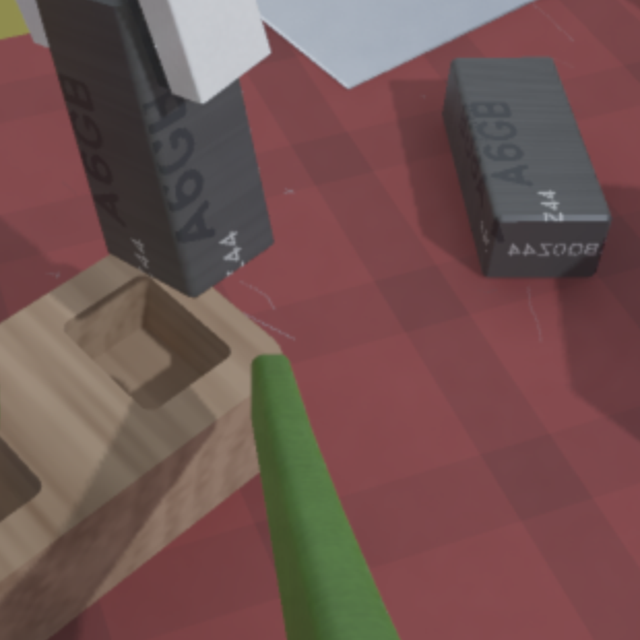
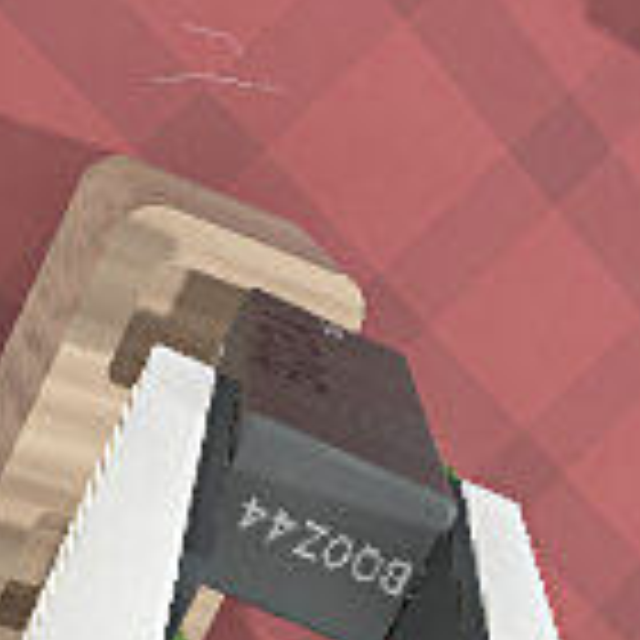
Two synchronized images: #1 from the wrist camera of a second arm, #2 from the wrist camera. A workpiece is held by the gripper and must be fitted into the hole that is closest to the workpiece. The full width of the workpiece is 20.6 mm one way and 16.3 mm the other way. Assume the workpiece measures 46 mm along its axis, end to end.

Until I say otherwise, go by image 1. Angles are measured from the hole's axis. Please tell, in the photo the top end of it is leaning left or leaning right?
left

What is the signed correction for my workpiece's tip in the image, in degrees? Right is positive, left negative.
-12°

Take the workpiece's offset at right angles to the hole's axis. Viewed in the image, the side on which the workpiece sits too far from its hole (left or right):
Right

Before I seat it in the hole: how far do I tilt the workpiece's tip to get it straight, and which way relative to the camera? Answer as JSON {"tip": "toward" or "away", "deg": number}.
{"tip": "away", "deg": 13}
